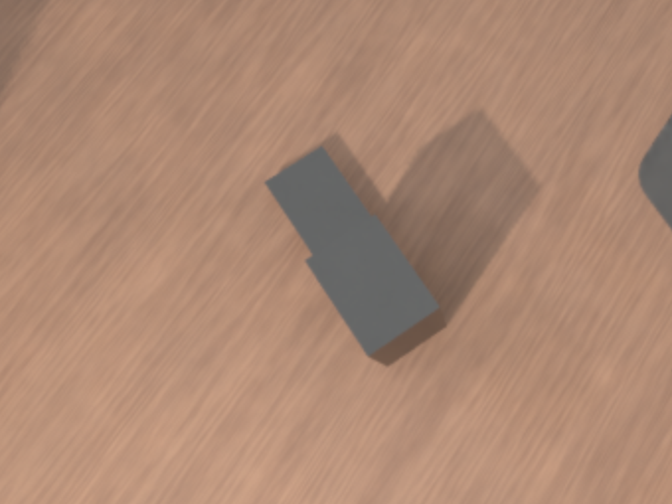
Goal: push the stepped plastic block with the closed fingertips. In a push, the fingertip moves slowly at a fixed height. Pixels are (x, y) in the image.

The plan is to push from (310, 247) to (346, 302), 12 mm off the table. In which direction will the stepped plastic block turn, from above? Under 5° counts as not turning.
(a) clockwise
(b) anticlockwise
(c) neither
b
